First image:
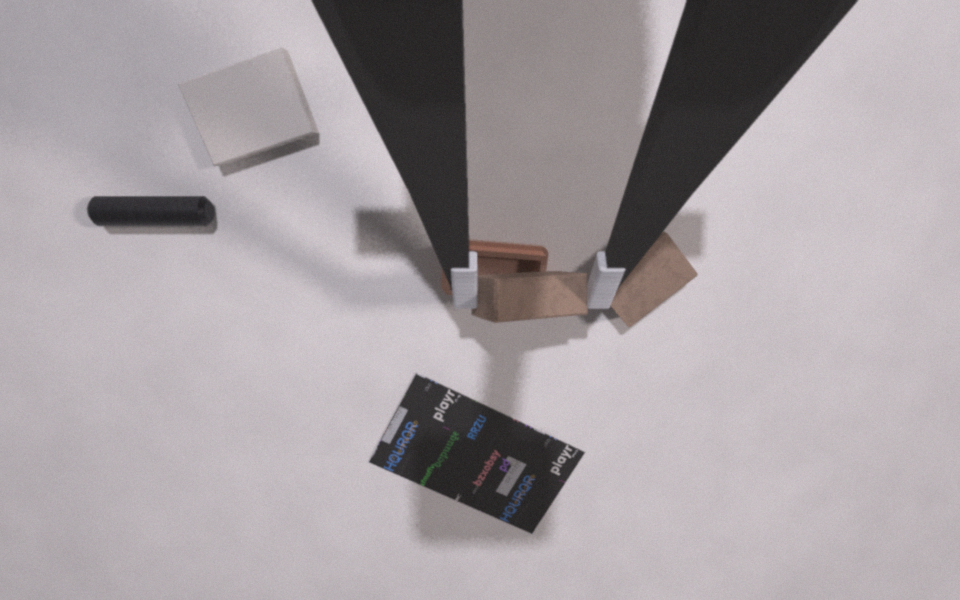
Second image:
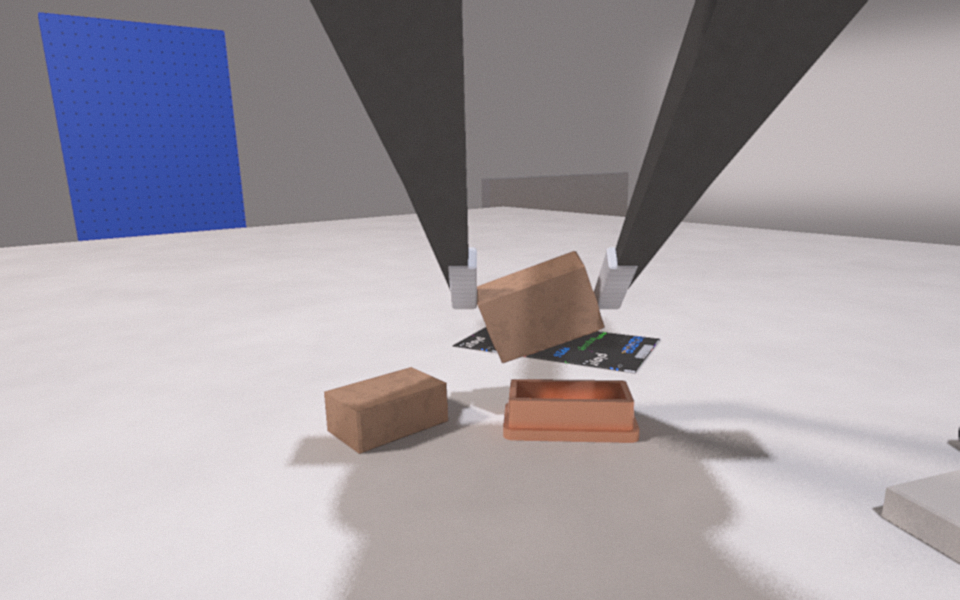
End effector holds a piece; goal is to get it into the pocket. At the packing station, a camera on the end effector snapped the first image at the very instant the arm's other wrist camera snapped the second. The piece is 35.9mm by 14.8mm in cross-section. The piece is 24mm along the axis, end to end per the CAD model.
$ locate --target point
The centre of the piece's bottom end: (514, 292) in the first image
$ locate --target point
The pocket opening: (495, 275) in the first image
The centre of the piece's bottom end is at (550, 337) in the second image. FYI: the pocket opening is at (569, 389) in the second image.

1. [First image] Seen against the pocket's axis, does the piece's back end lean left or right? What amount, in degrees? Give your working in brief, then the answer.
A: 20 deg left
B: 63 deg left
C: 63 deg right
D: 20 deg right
Leading end at (514, 292)
20 mm back along its center line: (537, 296)
If it were straight, that would be at (518, 307)
The difference has a component of 19.2 px right
At about 2.85 px/mm, that's 19.2 / 2.85 = 6.7 mm
Its back end leans asin(6.7 / 20) = 20° that way, so its leading end points left
Answer: D
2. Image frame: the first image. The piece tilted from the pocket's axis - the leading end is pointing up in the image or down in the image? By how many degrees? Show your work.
Leading end at (514, 292)
20 mm back along its center line: (537, 296)
If it were straight, that would be at (518, 307)
The difference has a component of 9.2 px up in the image
At about 2.74 px/mm, that's 9.2 / 2.74 = 3.4 mm
Its back end leans asin(3.4 / 20) = 10° that way, so its leading end points down in the image
Answer: 10 deg down
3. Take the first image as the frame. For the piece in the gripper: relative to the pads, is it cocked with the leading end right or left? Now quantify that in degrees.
21 deg left
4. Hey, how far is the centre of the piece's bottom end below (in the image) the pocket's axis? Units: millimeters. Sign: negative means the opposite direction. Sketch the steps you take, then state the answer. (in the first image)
Leading end at (514, 292), pocket at (495, 275)
Gap along the axis ≈ 18.3 mm
Pushed straight in, it lands at (510, 280)
Its miss has a component of 5.4 px down in the image
Scale that way ≈ 2.34 px/mm
Offset = 5.4 / 2.34 = 2.3 mm
Answer: 2.3
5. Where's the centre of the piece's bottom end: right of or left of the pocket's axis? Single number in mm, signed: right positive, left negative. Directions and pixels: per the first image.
6.3
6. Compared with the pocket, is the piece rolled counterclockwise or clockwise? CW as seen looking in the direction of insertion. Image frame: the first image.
Counterclockwise
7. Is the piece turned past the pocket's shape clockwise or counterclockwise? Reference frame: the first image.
counterclockwise
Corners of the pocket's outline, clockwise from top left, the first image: (452, 253), (541, 260), (536, 296), (450, 289)
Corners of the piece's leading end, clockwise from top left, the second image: (502, 345), (594, 312), (602, 328), (504, 363)
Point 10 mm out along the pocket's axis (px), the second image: (569, 362)
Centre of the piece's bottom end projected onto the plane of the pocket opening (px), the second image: (550, 387)
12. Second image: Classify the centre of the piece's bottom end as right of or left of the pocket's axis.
Left
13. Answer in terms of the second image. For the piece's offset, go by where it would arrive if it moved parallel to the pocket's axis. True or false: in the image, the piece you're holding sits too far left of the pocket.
True
